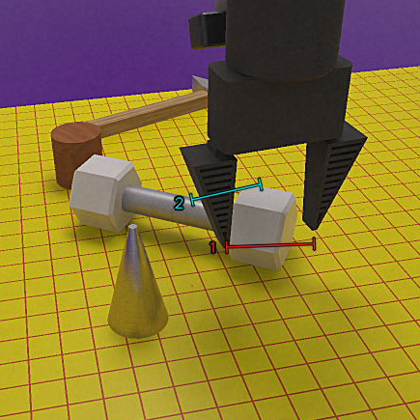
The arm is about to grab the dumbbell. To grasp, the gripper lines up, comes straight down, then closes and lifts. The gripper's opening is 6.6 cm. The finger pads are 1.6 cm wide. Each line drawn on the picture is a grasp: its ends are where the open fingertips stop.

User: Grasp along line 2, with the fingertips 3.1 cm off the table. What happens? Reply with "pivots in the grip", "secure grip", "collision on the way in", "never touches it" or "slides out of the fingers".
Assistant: collision on the way in
